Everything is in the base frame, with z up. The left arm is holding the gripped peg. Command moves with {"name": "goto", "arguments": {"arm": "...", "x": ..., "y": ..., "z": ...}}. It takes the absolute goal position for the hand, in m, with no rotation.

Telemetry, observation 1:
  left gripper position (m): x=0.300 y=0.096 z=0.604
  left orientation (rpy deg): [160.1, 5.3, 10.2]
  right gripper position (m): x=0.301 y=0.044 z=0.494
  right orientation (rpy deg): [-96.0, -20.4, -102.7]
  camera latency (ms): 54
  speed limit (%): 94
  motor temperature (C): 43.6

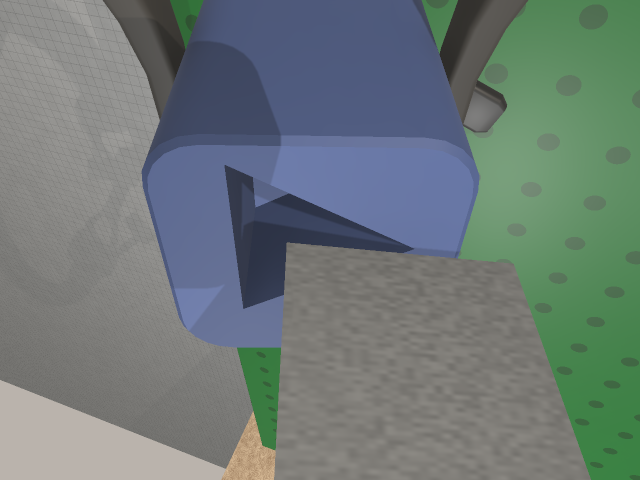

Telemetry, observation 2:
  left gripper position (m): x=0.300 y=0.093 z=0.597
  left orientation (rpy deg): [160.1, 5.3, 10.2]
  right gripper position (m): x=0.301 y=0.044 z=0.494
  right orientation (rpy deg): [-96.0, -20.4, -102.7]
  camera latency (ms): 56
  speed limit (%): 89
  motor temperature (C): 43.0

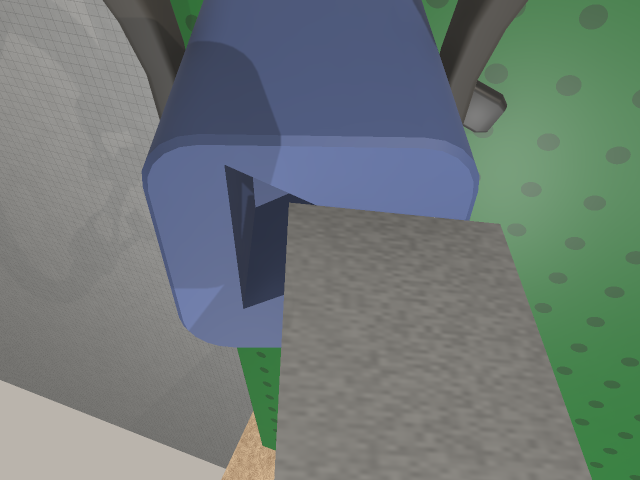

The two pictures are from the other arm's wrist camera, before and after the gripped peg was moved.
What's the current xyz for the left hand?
x=0.300 y=0.093 z=0.597

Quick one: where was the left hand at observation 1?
x=0.300 y=0.096 z=0.604

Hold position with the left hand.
{"name": "goto", "arguments": {"arm": "left", "x": 0.300, "y": 0.093, "z": 0.597}}

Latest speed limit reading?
89%
